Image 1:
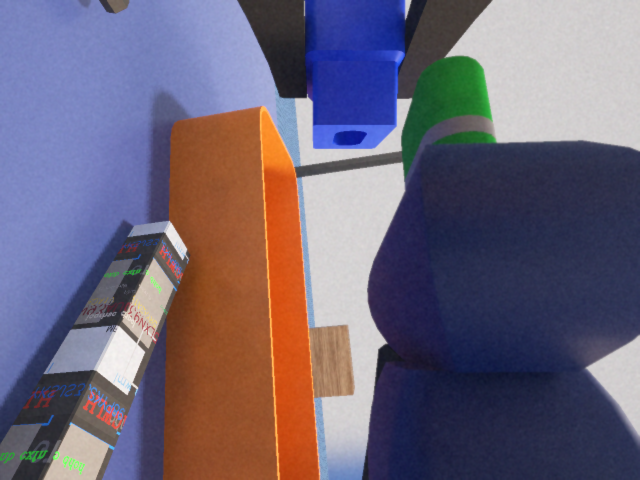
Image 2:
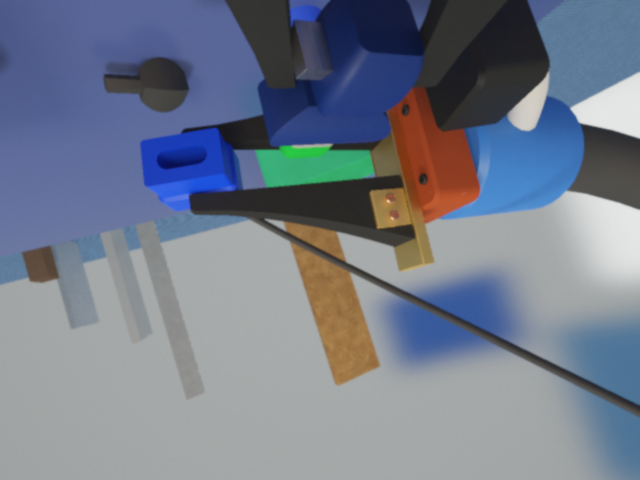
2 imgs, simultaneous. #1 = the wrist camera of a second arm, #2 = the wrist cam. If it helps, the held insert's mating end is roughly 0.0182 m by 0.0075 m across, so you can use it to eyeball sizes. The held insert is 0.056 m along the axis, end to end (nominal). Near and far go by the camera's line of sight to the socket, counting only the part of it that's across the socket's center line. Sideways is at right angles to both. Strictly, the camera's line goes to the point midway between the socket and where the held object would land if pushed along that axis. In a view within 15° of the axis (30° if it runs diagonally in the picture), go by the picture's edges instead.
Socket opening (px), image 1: [348, 138]
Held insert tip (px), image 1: [436, 106]
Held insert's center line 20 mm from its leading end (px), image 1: [453, 251]
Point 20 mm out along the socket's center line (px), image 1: [348, 216]
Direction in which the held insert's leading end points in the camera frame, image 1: [-0.01, -0.96, 0.29]
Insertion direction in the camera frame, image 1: [-0.01, -1.00, -0.08]
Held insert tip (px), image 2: [303, 148]
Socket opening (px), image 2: [181, 156]
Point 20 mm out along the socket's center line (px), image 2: [157, 129]
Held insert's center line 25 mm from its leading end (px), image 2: [330, 107]
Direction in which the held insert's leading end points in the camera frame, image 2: [-0.36, 0.25, 0.90]
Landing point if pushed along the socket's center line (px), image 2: [303, 154]
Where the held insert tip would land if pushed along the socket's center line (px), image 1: [437, 69]

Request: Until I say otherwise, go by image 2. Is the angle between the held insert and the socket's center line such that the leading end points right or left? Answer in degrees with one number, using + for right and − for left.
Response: -21

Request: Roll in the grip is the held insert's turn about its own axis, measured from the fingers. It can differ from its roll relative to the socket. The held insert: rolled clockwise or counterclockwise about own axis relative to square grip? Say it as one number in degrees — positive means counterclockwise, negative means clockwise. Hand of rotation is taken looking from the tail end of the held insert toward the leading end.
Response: 14

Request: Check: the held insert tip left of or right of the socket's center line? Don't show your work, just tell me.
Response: Right

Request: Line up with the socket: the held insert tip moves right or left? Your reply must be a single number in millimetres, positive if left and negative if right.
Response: 40.7

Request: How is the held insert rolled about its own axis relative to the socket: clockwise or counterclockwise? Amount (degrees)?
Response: 3° counterclockwise

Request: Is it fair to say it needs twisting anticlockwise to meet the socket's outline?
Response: No
